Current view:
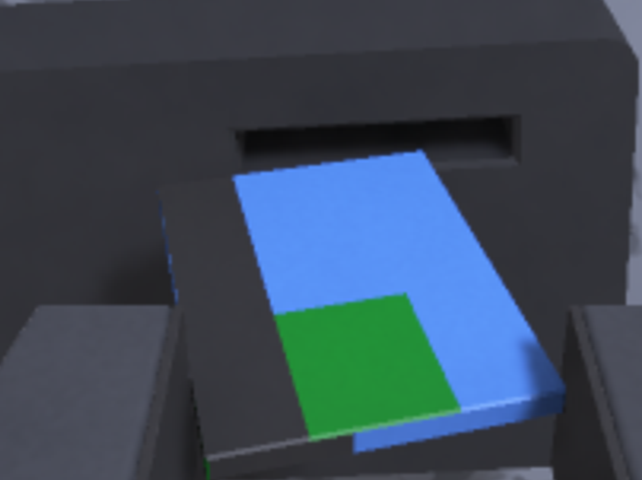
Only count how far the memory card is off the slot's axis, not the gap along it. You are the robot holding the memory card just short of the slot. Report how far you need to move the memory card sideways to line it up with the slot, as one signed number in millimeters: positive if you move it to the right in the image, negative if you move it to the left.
+7.5 mm

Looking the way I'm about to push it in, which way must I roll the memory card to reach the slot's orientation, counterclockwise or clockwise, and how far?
Counterclockwise, 3°.

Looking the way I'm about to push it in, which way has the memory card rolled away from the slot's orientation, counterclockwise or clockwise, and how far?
Clockwise, 3°.

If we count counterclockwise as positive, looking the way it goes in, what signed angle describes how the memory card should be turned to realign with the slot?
3°

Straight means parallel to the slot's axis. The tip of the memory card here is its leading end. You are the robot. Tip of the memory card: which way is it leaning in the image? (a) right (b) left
b

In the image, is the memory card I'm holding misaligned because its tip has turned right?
No

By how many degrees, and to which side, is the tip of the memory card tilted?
14° to the left
